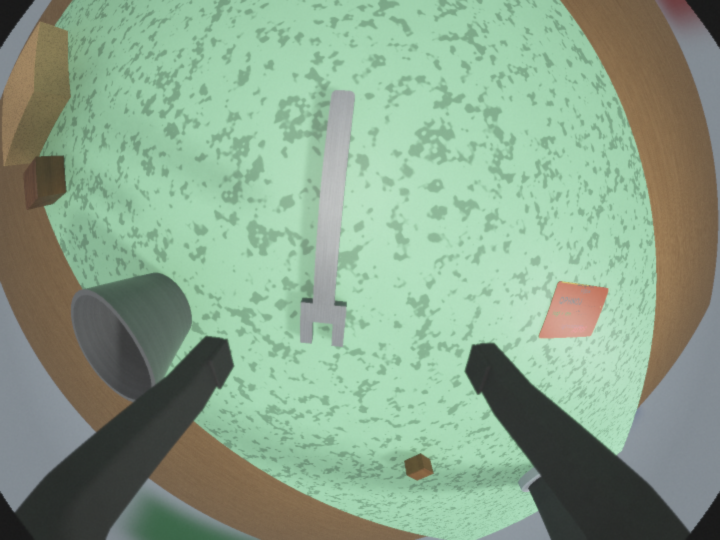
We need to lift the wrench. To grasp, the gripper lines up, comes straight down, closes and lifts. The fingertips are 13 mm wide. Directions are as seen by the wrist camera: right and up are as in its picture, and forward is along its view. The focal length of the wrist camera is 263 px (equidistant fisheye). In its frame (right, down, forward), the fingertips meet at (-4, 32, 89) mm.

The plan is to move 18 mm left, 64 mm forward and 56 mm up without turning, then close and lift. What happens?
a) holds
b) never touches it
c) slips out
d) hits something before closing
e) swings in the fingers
a

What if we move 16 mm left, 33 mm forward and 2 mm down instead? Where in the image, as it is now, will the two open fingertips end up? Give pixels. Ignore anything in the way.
(233, 335) and (410, 343)

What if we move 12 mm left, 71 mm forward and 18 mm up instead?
(265, 290) and (406, 294)

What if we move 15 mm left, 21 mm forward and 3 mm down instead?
(224, 341) and (417, 350)
